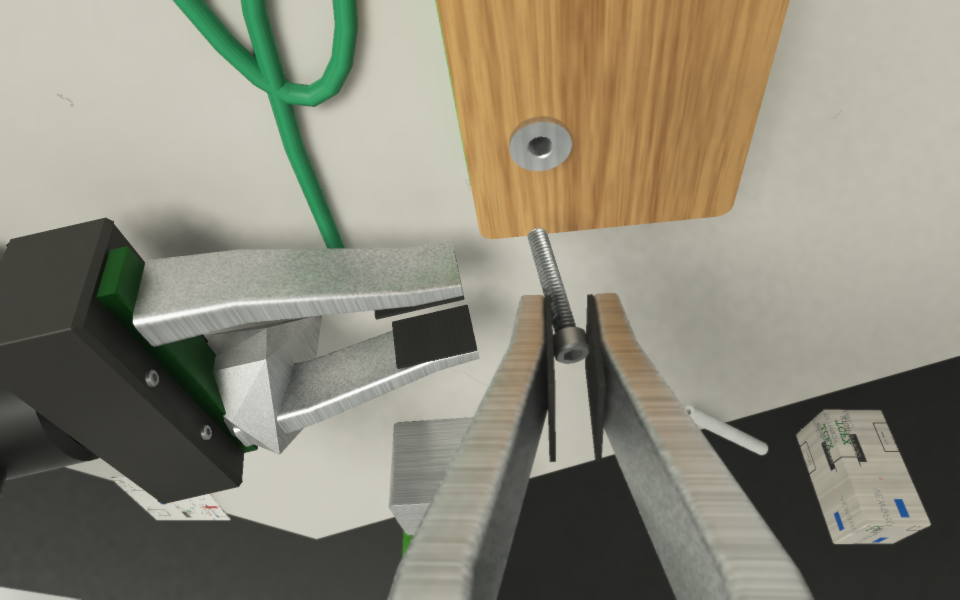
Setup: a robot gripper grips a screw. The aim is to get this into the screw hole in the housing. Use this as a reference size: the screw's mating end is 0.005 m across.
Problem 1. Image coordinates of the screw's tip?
(536, 234)
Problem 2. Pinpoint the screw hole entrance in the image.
(540, 147)
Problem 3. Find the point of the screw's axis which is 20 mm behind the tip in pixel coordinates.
(556, 299)
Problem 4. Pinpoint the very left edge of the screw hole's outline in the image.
(528, 149)
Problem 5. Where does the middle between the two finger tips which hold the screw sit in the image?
(568, 332)
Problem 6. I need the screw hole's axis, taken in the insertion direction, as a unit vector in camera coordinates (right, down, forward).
[-0.02, -0.80, 0.59]
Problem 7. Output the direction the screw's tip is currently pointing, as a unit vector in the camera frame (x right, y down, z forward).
[-0.16, -0.79, 0.60]
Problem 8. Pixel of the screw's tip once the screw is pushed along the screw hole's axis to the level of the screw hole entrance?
(532, 187)
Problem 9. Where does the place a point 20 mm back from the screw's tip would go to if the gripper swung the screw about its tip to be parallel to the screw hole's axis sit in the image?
(543, 300)
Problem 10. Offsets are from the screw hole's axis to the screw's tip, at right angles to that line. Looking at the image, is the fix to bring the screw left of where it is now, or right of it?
The fix is to bring it right.
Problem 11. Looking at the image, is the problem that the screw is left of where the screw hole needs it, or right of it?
It's left of it.
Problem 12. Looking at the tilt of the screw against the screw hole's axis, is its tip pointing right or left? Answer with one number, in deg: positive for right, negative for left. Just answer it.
-8
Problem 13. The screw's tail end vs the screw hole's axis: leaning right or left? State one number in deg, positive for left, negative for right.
-8
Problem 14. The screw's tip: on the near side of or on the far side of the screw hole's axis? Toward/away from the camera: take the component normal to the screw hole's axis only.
far side
